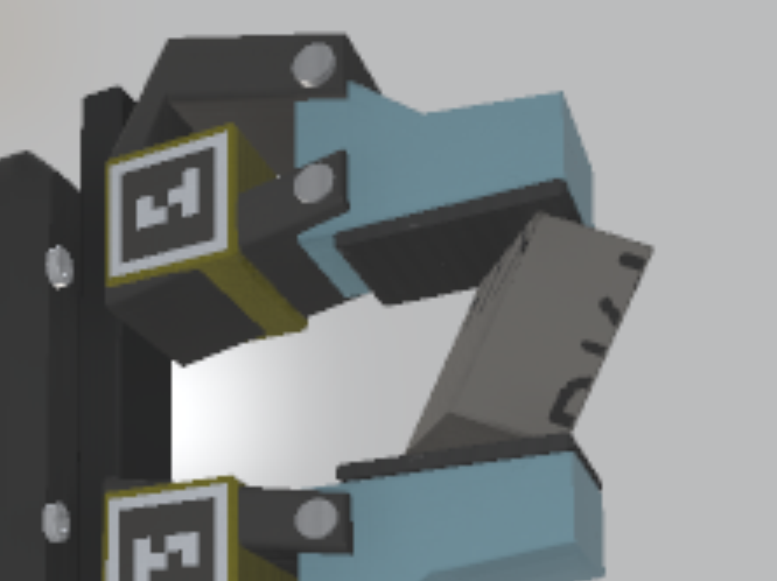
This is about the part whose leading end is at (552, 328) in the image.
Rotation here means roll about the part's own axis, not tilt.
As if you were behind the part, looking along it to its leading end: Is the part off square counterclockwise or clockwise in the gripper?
counterclockwise

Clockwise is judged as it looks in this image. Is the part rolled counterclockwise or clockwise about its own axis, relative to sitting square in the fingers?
clockwise

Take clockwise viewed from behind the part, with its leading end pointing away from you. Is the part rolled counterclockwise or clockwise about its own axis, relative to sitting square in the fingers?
counterclockwise
